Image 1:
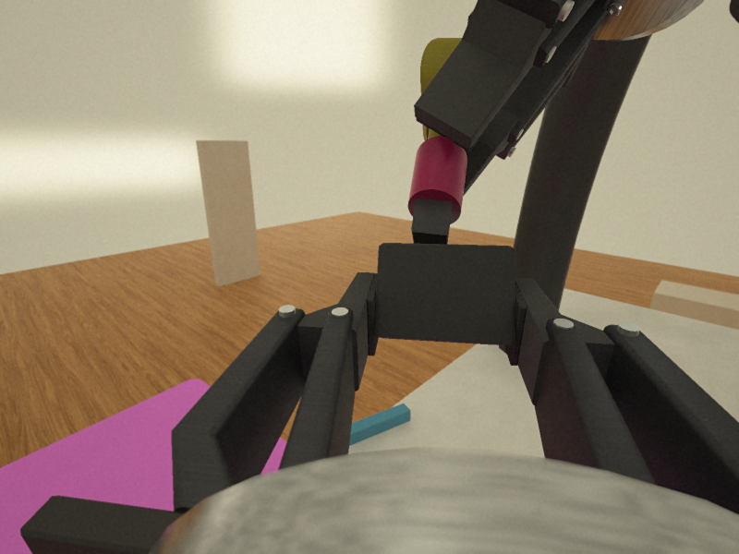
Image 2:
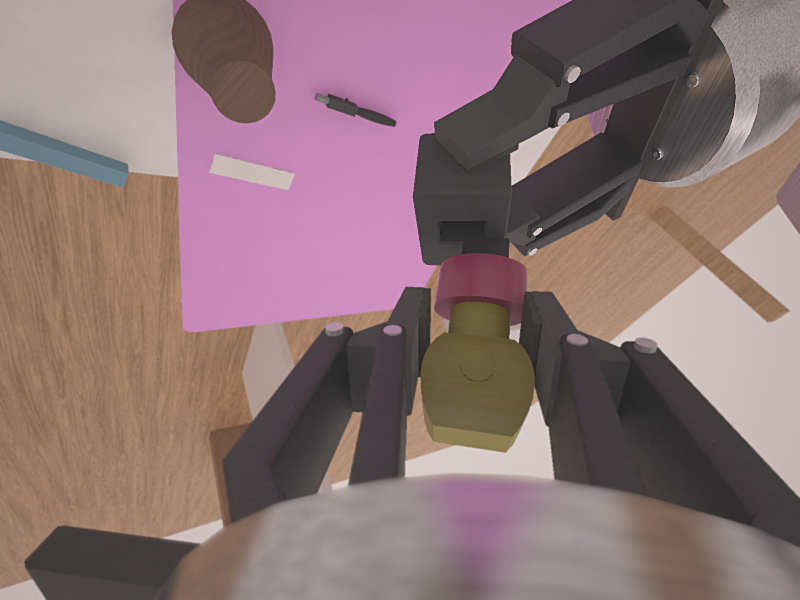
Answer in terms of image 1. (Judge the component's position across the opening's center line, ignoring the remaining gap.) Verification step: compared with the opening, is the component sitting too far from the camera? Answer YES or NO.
NO

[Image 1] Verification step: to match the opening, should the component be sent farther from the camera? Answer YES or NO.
YES

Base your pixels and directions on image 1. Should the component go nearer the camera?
No

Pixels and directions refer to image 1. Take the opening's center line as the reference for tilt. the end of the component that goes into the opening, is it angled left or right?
left

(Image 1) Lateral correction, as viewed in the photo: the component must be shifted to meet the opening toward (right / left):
Right

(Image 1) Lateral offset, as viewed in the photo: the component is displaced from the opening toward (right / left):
Left

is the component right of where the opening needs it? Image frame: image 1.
no

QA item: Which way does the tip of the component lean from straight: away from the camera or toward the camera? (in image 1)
The tip leans 4° toward the camera.
